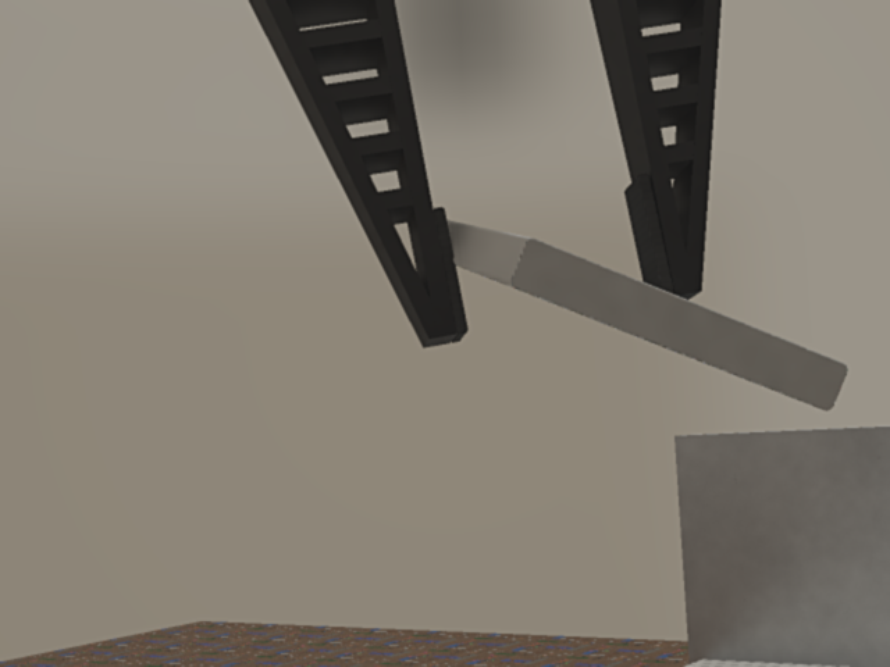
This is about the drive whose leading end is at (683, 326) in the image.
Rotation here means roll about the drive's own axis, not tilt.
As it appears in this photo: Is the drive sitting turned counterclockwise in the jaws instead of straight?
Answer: no
